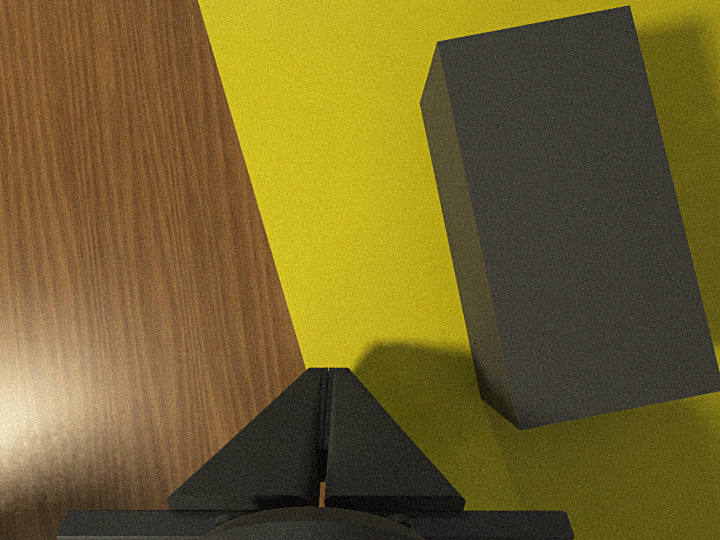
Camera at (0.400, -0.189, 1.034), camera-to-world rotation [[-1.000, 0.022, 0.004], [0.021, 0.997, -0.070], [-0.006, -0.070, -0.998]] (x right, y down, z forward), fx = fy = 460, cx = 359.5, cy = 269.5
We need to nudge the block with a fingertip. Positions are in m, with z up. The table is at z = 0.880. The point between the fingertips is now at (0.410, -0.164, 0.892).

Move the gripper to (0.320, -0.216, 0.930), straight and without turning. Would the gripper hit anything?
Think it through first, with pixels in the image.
Path of the gripper's tip: (329, 384) to (707, 173)
Height above the table: 0.012 m to 0.050 m
After 0.034 m, a finger hits the block at (519, 430).
Answer: Yes.
